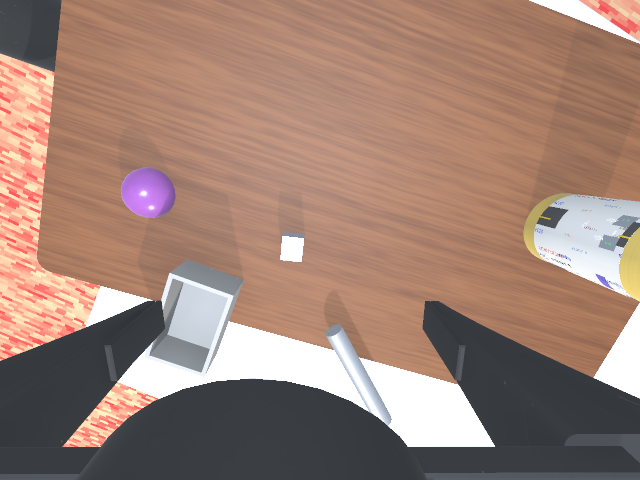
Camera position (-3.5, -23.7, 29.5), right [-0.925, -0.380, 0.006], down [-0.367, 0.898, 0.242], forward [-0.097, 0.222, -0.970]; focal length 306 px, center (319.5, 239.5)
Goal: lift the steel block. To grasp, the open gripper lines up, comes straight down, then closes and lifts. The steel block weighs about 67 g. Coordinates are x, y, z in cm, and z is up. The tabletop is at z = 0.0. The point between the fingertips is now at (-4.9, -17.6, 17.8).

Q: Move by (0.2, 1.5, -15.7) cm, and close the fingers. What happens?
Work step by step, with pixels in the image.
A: Open fingertips: (240, 246) and (358, 246)
Their height above the table: 2.0 cm
Way in: clear.
Between the pads: nothing. They close 0.2 cm short of it.
Answer: The fingers miss it, and close on air.
